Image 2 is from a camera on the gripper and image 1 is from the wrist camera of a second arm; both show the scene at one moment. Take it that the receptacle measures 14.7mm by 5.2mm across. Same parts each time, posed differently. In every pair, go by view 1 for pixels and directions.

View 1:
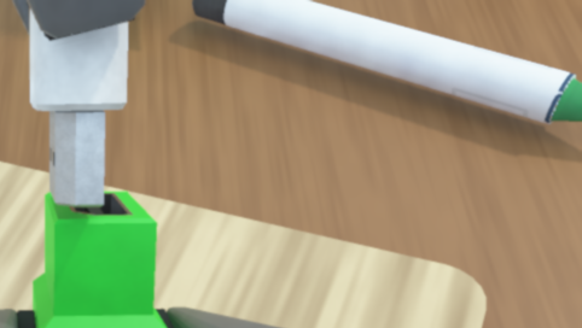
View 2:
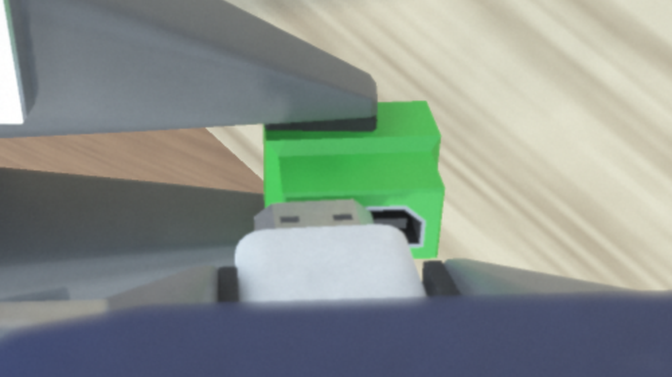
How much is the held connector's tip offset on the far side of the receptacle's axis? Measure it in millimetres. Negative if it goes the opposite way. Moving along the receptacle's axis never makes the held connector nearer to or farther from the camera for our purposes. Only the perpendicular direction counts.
-6.6
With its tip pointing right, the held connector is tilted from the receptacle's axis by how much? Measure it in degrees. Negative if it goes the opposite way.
0
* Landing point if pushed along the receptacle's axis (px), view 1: (73, 213)

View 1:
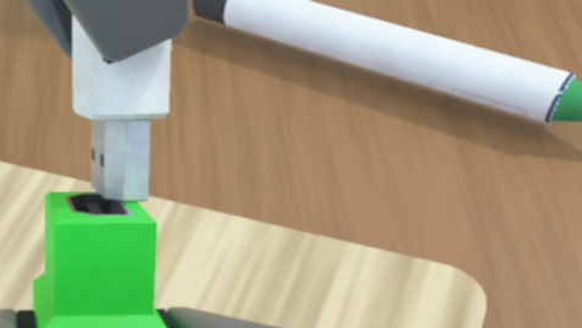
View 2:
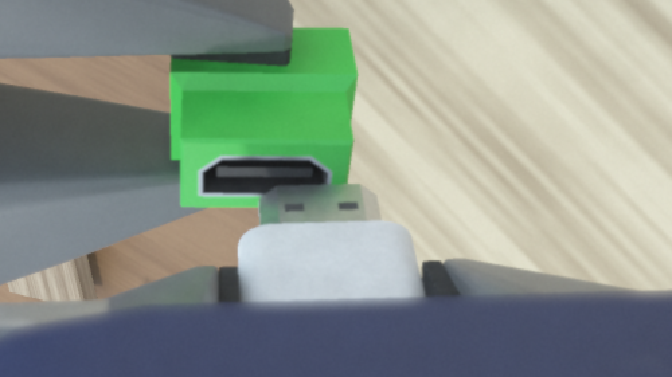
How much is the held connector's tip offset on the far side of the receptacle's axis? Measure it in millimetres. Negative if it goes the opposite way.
6.7
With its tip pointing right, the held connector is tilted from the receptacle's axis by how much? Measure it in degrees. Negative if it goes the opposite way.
1
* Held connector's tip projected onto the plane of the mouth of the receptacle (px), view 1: (116, 194)

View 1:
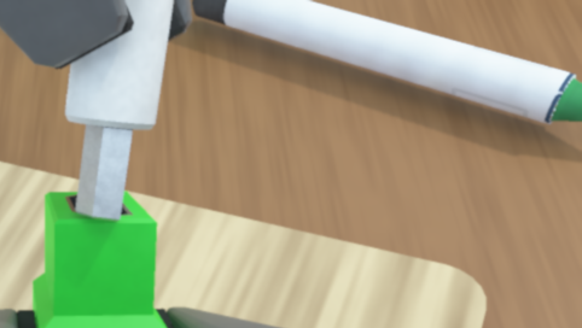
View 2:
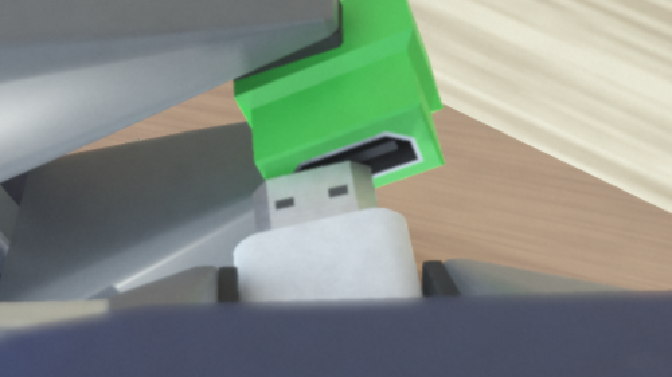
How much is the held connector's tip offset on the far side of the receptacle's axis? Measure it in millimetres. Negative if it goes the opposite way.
-4.9
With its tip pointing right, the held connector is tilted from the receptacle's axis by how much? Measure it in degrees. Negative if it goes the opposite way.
-6
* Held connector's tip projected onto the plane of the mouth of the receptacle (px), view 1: (99, 211)

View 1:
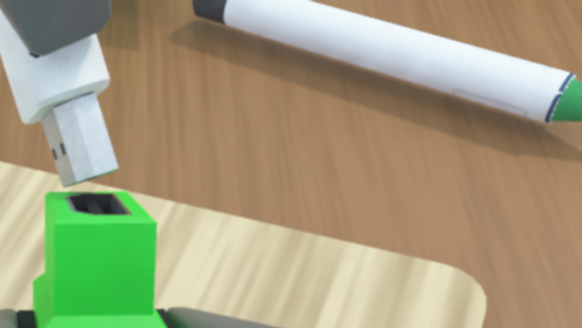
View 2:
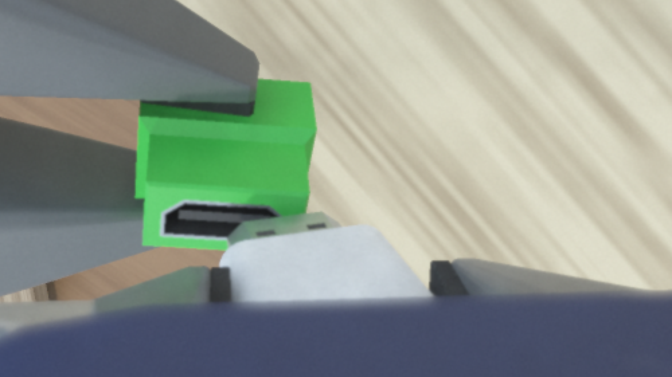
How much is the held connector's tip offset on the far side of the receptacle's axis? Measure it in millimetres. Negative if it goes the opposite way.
7.1
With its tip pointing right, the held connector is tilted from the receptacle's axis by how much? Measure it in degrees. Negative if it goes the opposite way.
19
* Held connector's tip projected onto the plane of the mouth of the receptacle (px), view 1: (87, 194)
